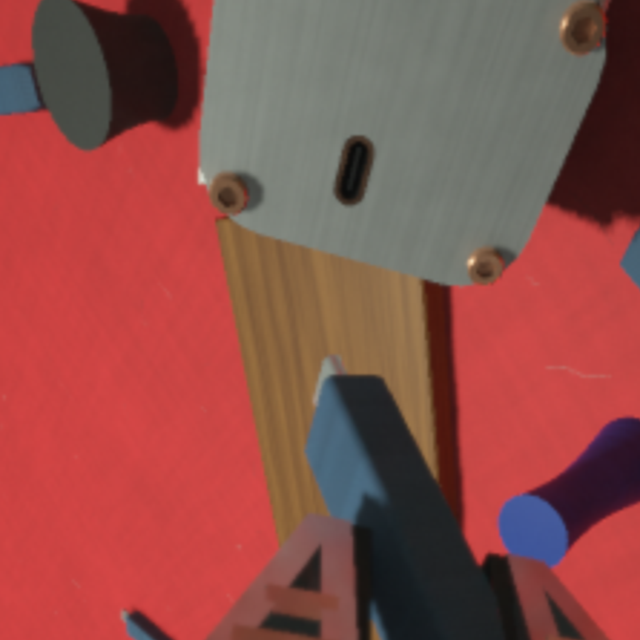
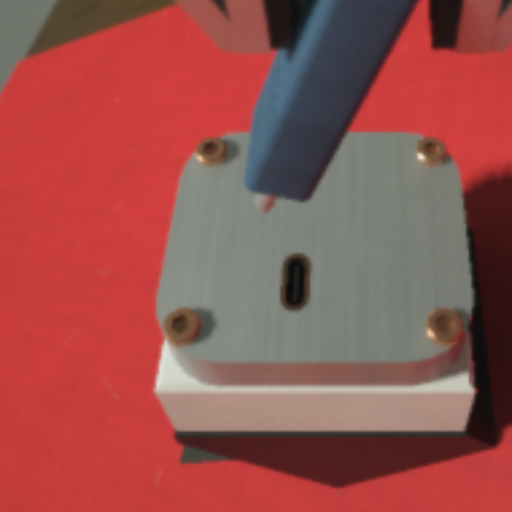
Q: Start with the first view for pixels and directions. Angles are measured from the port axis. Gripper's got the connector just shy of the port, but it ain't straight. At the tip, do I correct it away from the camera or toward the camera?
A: Away
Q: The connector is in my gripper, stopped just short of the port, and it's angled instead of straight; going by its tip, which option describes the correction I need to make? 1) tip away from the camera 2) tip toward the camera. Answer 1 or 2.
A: 1
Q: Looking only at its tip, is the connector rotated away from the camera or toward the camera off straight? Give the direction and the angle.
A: Toward the camera, 2°
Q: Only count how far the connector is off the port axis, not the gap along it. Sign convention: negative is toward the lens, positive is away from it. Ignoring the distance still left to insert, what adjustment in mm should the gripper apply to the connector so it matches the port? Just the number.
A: -7.8
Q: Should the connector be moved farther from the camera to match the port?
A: No
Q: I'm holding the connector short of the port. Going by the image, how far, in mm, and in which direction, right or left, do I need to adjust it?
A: 2.0 mm, right
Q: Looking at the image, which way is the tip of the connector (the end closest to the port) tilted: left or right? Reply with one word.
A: left
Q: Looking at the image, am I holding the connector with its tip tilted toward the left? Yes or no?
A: Yes
